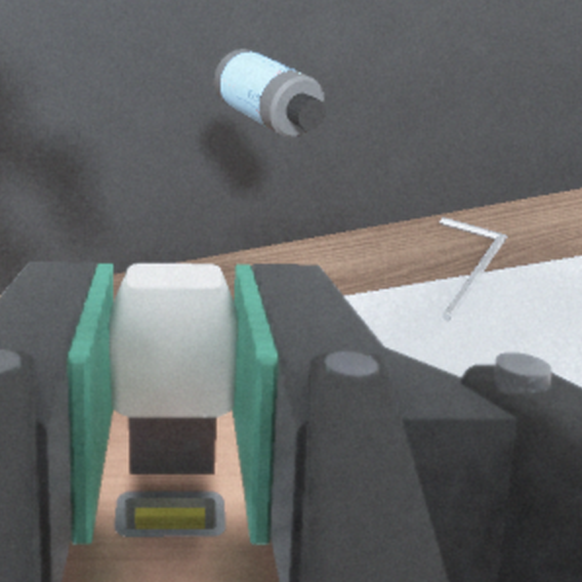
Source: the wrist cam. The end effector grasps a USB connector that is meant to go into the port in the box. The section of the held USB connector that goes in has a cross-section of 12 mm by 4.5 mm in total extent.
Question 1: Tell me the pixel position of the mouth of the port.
[170, 513]
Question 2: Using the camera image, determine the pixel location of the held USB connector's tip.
[172, 464]
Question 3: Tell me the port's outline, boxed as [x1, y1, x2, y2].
[122, 498, 217, 529]
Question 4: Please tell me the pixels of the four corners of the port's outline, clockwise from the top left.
[125, 498], [215, 498], [217, 529], [122, 529]
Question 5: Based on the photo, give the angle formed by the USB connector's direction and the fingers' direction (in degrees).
78 degrees
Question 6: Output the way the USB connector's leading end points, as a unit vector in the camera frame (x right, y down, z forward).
[-0.02, 0.91, 0.41]
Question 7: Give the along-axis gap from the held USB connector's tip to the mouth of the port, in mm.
2.4 mm
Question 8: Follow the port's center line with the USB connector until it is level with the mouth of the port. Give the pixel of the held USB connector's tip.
[172, 476]
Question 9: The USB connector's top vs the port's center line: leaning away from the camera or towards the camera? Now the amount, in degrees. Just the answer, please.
0 degrees
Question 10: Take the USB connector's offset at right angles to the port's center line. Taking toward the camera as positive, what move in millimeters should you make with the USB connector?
6.5 mm
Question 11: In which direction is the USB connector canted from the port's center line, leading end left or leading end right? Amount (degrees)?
0 degrees
